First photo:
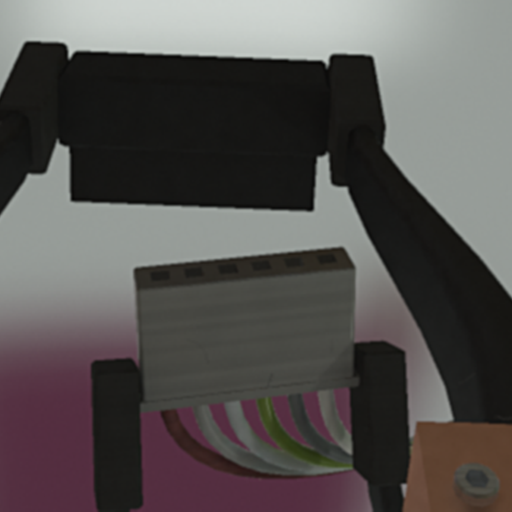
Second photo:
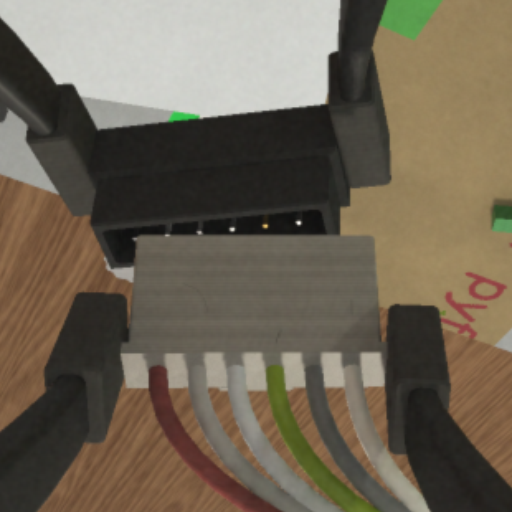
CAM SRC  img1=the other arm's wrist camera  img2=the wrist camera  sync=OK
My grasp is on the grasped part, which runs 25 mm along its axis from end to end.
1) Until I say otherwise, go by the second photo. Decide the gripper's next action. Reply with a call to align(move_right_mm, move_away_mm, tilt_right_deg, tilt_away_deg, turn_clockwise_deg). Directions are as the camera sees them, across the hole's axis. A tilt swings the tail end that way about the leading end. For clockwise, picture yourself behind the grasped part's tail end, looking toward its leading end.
align(-7.2, 9.4, -3, 0, -11)

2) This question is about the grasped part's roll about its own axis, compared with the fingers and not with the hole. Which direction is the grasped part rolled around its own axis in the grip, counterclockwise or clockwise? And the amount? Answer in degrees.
0°
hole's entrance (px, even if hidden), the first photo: (194, 193)
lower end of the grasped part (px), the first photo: (244, 267)
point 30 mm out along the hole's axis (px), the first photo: (190, 337)
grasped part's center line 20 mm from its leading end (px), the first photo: (246, 363)
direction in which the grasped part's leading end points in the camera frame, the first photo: [-0.01, -0.94, -0.33]
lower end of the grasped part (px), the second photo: (256, 251)
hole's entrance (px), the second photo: (215, 237)
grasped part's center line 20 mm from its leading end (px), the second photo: (255, 346)
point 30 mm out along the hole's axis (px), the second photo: (201, 373)
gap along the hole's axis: 10.7 mm
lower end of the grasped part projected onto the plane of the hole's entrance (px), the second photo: (260, 204)
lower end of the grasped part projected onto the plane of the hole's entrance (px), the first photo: (246, 212)

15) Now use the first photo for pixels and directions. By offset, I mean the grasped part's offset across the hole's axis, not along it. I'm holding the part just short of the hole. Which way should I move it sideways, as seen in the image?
Left.

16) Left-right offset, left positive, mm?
-9.4 mm
